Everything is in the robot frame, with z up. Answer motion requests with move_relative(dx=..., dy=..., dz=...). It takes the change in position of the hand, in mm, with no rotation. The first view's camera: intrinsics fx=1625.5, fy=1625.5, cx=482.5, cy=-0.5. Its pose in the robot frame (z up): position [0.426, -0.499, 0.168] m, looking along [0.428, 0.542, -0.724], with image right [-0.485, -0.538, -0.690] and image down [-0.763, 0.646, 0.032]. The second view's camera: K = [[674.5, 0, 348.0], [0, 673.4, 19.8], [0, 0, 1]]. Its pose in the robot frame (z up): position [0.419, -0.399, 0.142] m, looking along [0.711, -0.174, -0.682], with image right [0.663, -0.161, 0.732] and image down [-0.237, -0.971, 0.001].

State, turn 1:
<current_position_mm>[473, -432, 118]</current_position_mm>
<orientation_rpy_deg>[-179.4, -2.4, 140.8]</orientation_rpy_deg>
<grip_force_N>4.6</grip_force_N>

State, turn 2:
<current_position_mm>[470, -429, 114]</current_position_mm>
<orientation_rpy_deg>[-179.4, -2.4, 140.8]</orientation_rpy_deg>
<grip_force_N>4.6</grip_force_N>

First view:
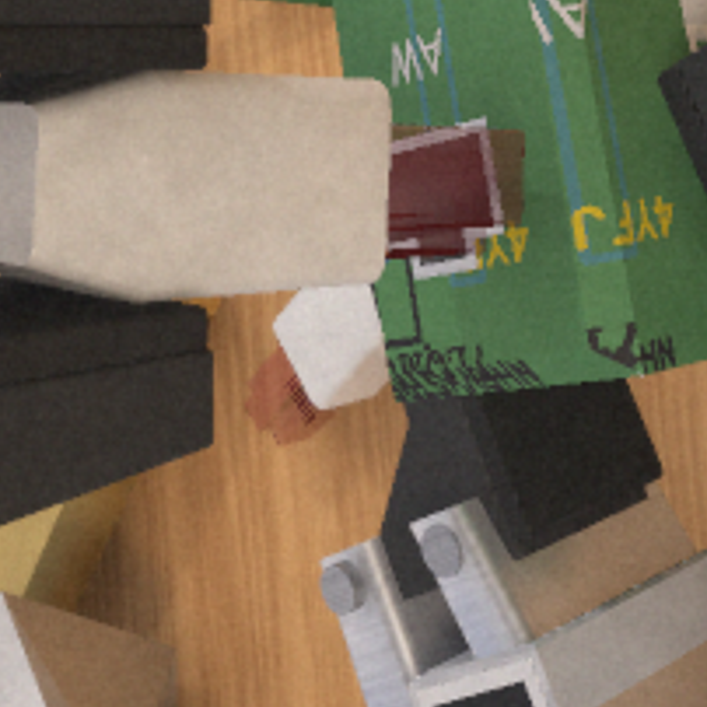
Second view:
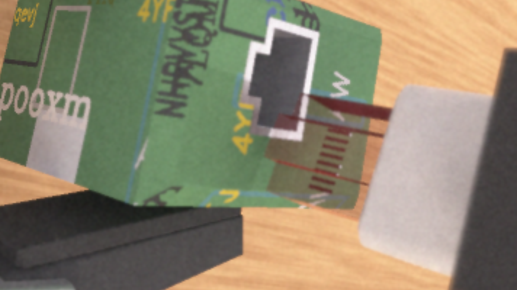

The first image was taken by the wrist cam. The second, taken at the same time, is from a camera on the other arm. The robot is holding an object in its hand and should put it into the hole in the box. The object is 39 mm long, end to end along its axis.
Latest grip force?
4.6 N

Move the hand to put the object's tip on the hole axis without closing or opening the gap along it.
move_relative(dx=3, dy=7, dz=0)

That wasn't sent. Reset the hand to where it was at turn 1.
move_relative(dx=3, dy=-3, dz=4)
